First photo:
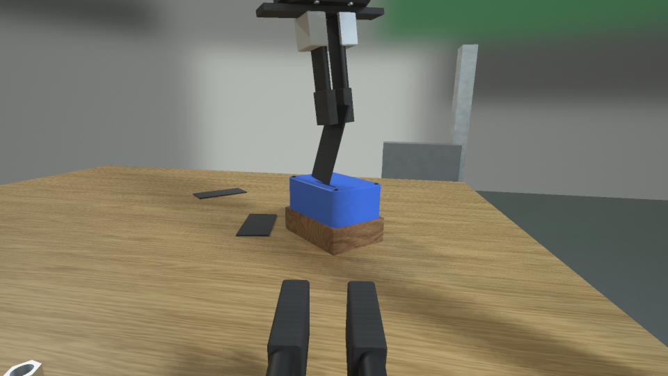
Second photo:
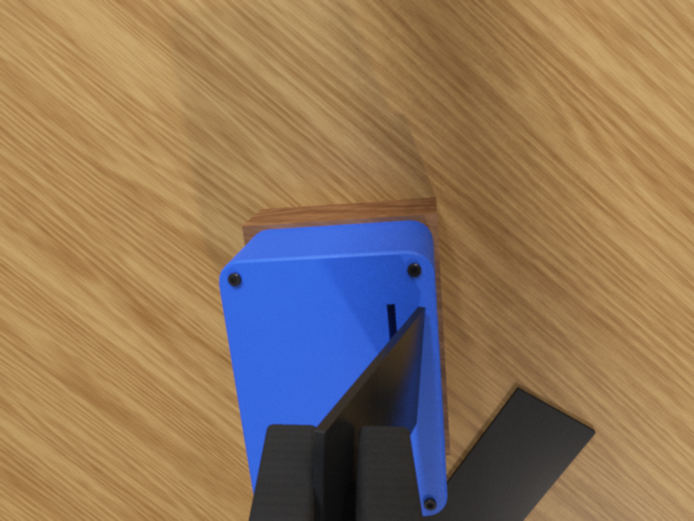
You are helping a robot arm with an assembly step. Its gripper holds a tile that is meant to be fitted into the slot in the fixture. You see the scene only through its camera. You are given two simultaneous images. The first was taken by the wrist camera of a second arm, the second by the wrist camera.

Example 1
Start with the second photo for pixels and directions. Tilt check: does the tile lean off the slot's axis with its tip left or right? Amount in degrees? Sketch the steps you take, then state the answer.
Tip at (417,365)
50 mm back along its center line: (364,448)
If it were straight, that would be at (414,473)
The difference has a component of 51.5 px left
At about 4.66 px/mm, that's 51.5 / 4.66 = 11.1 mm
Its rear end leans asin(11.1 / 50) = 13° that way, so its tip points right
Final answer: right, 13 deg
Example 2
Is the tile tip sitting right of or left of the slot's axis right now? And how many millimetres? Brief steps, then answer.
Tip at (417,365), slot at (395,360)
Gap along the axis ≈ 4.0 mm
Pushed straight in, it lands at (418,359)
Its miss has a component of 22.5 px right
Scale that way ≈ 3.39 px/mm
Offset = 22.5 / 3.39 = 6.6 mm
Final answer: right, 6.6 mm
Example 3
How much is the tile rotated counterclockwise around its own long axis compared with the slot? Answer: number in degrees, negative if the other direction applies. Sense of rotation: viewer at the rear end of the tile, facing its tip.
-7
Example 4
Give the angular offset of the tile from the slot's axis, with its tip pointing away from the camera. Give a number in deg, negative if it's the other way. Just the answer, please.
+4
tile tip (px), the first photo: (319,180)
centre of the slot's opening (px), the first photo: (325,184)
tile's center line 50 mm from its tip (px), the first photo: (332,132)
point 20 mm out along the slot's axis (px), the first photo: (325,164)
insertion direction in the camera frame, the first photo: [-0.02, 0.97, 0.23]
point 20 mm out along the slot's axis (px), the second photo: (391,394)
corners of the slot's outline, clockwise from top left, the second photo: (386,304), (394,303), (403,414), (395,414)
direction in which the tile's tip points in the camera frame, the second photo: [0.35, -0.20, 0.92]
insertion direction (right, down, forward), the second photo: [0.13, -0.30, 0.94]
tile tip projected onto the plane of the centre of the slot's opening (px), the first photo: (319,184)
